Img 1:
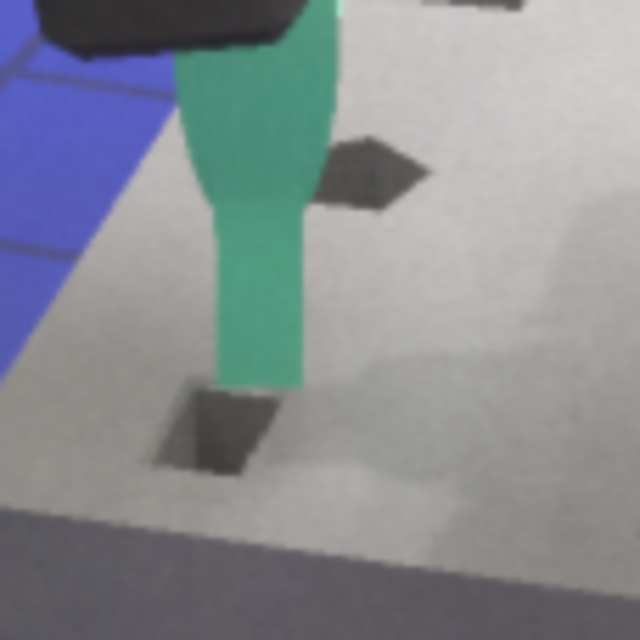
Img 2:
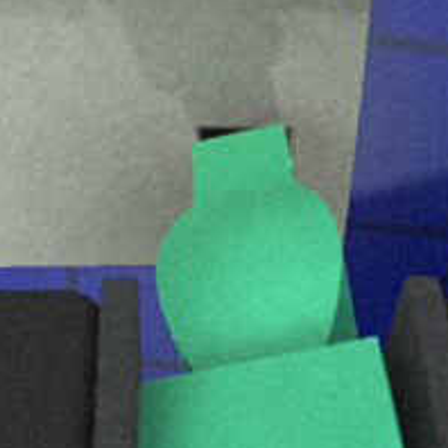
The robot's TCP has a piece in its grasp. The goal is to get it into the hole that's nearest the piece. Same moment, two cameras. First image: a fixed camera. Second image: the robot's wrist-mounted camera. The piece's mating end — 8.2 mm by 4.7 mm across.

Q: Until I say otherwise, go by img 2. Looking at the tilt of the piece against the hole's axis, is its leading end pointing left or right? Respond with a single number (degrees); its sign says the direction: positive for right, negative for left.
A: 2
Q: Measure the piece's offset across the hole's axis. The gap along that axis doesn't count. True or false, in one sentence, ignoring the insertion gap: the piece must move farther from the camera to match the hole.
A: True, it must move farther from the camera.
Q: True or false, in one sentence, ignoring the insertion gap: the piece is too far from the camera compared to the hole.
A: False, it is not too far from the camera.
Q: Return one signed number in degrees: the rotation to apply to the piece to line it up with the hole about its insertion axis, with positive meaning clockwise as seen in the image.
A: 15
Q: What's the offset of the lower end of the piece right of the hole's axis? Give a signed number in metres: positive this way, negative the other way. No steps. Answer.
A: 0.000
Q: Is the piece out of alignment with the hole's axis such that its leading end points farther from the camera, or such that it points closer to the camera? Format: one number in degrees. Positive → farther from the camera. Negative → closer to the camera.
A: 0
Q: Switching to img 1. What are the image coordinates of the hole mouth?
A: [215, 425]
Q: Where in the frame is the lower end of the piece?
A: [261, 351]
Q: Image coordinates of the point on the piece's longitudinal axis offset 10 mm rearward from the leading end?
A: [259, 186]
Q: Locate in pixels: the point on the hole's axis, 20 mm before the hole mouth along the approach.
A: [205, 101]
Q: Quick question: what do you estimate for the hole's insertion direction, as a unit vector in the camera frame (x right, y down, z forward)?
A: [0.05, 0.86, 0.52]
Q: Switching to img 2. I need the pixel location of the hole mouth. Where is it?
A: [245, 153]
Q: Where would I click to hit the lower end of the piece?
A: [243, 154]
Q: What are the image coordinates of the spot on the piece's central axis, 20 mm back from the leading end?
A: [258, 289]
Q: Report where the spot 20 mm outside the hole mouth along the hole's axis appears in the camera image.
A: [266, 278]
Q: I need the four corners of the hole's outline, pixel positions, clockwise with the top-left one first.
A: [200, 130], [291, 130], [288, 176], [200, 176]
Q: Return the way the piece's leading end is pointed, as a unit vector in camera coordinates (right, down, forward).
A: [0.04, -0.63, 0.77]
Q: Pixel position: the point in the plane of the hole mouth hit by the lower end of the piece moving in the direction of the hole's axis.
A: [239, 129]
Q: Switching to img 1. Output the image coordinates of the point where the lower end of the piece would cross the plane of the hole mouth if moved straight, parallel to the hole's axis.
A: [263, 425]
